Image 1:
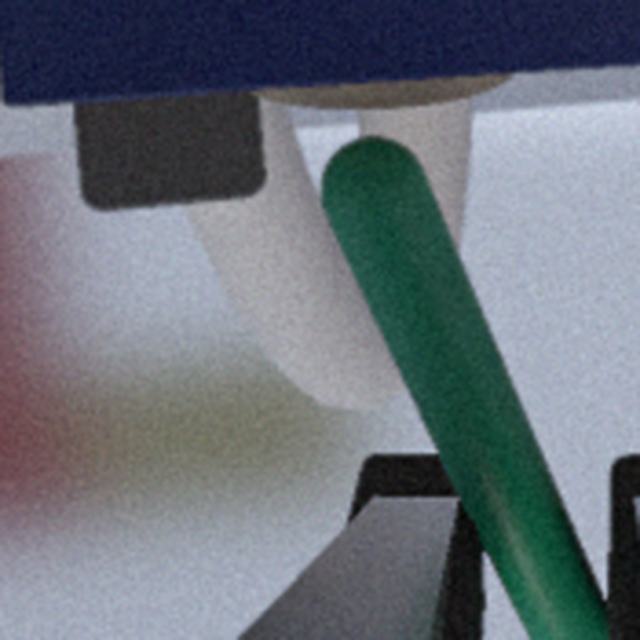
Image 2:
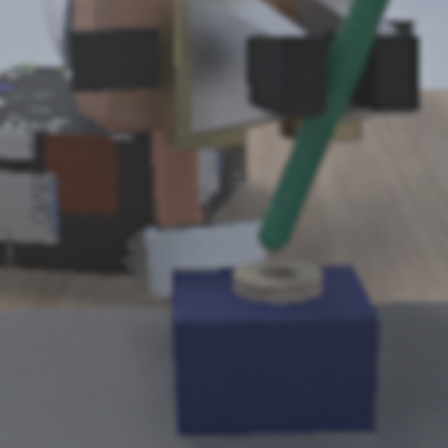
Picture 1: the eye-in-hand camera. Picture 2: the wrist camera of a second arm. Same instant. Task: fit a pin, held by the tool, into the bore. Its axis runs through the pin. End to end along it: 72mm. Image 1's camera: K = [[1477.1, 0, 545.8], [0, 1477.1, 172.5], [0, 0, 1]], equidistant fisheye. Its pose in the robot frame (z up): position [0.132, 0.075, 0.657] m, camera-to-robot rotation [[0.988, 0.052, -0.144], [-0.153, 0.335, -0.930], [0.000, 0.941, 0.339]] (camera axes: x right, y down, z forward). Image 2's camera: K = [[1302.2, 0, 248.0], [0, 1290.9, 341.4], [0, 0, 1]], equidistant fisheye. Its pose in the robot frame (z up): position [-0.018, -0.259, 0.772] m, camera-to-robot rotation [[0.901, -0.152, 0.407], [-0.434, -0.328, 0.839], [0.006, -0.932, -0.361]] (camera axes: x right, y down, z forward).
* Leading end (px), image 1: [354, 146]
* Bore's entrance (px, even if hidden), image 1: [376, 68]
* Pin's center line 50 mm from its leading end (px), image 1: [569, 623]
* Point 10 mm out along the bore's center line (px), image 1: [381, 205]
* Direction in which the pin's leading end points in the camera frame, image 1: [-0.30, -0.81, -0.50]
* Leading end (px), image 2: [268, 249]
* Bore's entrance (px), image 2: [278, 272]
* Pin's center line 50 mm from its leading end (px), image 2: [353, 43]
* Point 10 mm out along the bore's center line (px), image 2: [278, 229]
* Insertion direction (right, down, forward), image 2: [-0.01, 0.93, 0.36]
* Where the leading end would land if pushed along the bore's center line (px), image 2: [267, 268]
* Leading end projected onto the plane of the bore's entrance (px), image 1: [352, 83]
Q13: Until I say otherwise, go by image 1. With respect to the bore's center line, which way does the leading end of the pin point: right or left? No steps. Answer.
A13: Left
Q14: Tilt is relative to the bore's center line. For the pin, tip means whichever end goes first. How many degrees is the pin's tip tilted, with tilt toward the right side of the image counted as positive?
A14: -18.6°
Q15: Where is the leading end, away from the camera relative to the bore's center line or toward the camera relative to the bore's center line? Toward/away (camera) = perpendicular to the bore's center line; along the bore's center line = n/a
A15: Toward
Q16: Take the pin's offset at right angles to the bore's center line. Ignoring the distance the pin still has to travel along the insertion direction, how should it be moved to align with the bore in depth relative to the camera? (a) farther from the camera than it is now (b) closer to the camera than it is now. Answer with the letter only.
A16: a
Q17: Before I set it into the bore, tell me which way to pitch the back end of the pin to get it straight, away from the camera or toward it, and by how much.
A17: Toward the camera by 9.7°
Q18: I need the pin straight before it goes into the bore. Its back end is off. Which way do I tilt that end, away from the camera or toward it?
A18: Toward the camera.
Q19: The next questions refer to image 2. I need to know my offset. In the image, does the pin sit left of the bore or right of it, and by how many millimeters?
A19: Left of it, 2.3 mm
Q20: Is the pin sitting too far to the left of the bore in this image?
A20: Yes
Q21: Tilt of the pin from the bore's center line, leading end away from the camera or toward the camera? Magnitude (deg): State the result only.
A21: Away, 5.9°
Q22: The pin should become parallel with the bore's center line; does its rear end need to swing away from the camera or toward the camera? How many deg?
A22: Away, 5.9°
